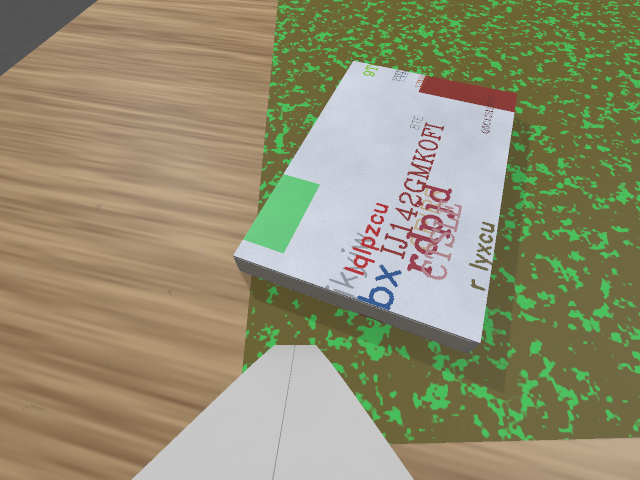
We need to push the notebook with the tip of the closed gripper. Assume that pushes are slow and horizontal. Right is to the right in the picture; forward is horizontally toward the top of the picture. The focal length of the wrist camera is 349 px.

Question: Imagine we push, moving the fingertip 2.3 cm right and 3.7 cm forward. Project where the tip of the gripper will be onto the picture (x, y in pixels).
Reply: [358, 253]

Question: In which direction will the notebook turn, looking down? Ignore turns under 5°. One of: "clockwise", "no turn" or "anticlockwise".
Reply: no turn

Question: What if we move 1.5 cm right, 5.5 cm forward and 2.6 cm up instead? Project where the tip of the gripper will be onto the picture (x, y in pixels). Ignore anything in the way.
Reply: [339, 172]
